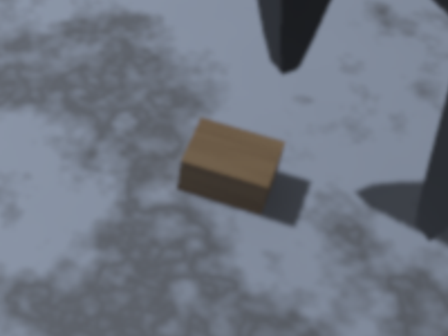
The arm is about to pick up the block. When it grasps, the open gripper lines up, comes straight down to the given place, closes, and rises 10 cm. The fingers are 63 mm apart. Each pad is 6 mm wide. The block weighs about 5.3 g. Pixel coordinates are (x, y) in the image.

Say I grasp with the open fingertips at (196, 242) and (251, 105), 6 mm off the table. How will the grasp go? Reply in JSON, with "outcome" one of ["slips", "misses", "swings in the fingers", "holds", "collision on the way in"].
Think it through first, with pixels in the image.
Way in: clear.
The fingers overlap it by 8 mm from their tips.
Width at the pads: 20 mm
Once gripped, the pads press on it head-on.
Weight: about 5.3 g
Center of mass: (230, 166), 1 mm horizontally from the middle of where it's gripped
The pads can hold that.
Answer: {"outcome": "holds"}
